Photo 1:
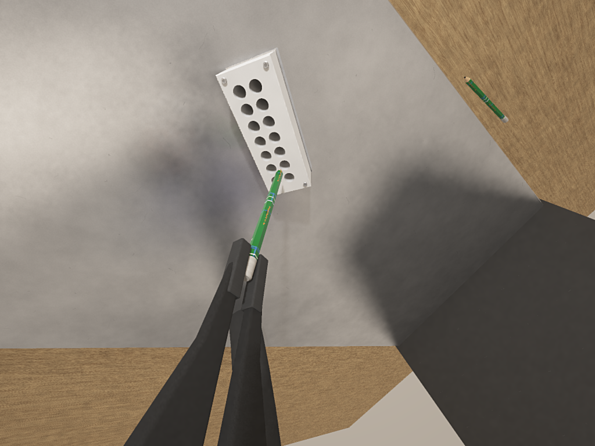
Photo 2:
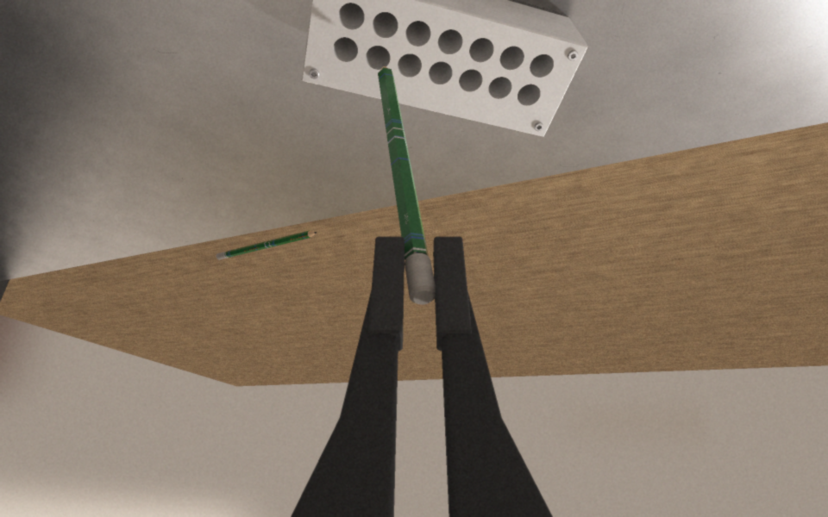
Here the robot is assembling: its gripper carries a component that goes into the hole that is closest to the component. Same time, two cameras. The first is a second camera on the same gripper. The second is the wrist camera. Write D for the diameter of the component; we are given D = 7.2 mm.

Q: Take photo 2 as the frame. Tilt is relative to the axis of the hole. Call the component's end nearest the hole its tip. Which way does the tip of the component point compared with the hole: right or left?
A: Left

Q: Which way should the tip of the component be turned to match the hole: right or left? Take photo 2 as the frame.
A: Right

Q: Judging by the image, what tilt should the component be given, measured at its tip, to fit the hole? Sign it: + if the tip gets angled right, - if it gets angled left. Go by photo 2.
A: 5°

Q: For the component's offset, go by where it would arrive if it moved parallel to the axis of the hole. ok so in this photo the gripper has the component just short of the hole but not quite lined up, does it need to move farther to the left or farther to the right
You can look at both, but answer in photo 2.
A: farther to the left

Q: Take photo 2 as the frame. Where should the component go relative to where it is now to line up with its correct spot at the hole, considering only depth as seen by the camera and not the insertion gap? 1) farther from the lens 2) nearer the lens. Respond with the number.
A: 1

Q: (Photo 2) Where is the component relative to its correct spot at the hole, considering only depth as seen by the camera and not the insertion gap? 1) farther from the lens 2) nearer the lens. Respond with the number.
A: 2
